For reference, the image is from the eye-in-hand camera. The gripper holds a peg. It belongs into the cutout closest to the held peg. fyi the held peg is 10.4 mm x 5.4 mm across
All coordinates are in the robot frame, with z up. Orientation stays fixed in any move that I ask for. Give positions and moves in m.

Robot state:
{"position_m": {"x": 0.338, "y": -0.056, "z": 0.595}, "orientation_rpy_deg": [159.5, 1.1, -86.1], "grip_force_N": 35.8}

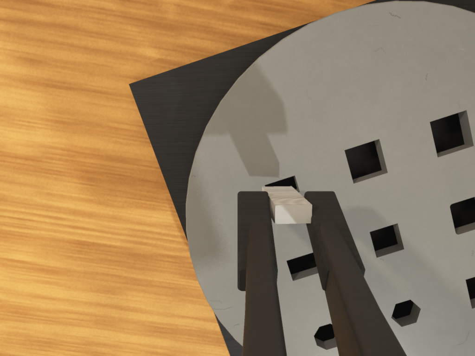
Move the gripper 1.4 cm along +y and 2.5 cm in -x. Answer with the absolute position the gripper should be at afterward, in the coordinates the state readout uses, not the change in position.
{"x": 0.313, "y": -0.042, "z": 0.595}
